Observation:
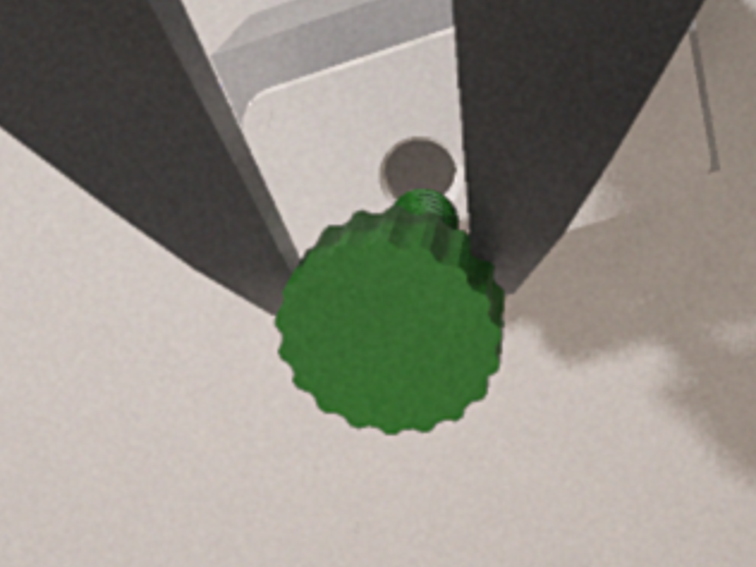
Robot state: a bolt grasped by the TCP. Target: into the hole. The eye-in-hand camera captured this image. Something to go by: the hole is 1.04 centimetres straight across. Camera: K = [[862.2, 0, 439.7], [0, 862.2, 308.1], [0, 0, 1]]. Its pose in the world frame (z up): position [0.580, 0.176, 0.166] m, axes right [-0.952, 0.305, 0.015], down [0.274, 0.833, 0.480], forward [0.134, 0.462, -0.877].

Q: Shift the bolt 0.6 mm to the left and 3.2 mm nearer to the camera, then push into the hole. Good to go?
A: No. Tilt the bolt's back end 7.2° to the right, pivoting on its leading end. Then make that move, and slide it straight in.
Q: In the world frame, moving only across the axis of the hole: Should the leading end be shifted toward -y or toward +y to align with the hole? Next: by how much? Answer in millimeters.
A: 3.3 mm -y
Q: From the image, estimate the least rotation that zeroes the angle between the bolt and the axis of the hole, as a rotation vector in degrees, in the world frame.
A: [-1, -7, 0]
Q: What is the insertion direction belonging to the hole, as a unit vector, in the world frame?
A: [0.00, 0.00, -1.00]
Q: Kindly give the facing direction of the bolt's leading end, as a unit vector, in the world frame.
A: [-0.13, 0.01, -0.99]
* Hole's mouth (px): [420, 176]
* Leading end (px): [424, 220]
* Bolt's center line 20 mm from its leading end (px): [402, 292]
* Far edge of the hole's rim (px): [420, 210]
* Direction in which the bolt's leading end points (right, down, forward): [0.11, -0.50, 0.86]
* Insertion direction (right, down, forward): [-0.02, -0.48, 0.88]
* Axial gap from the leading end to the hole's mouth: 8.4 mm
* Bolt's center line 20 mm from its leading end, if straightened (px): [424, 289]
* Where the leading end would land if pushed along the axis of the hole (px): [424, 198]
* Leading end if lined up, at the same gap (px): [420, 198]
